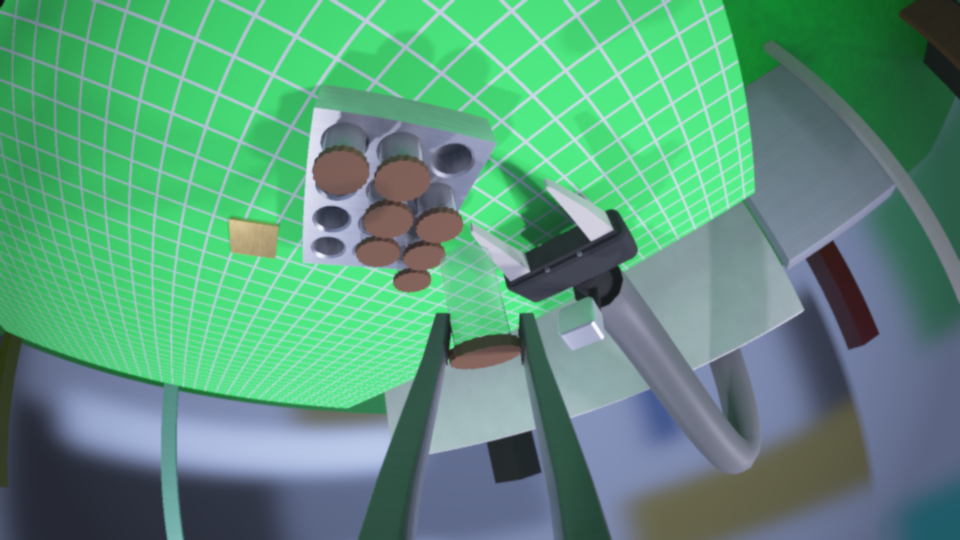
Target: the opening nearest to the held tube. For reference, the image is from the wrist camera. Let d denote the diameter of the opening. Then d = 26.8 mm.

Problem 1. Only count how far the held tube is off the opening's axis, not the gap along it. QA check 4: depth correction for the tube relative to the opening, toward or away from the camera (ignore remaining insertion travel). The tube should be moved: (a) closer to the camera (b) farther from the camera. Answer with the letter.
b
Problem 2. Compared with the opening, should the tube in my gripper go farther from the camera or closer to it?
It should go farther from the camera.
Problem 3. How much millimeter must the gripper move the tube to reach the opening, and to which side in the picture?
4.4 mm to the right
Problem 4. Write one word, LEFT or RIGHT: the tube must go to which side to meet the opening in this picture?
RIGHT
